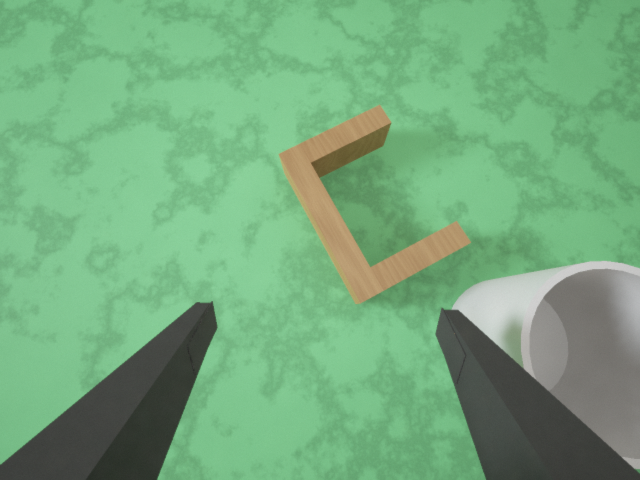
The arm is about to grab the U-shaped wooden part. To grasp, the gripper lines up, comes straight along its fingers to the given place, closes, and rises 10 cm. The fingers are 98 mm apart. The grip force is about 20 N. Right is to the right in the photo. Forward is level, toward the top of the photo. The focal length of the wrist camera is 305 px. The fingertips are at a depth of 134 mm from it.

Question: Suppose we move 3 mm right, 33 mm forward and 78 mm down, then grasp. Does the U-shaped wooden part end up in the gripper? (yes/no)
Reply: no

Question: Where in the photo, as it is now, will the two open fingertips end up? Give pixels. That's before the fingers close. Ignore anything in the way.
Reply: (260, 264) and (398, 268)

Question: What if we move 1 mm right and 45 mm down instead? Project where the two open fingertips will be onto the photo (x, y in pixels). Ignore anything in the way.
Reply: (243, 313) and (411, 318)

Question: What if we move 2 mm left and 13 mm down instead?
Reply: (219, 314) and (423, 320)

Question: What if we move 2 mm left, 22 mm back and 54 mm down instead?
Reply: (242, 350) and (405, 355)

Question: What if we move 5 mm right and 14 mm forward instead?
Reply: (228, 283) and (446, 289)

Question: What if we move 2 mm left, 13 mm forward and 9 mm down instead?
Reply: (220, 285) and (424, 291)

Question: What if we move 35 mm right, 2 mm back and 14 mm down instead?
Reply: (296, 318) and (501, 324)

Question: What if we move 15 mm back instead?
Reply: (212, 351) and (441, 358)
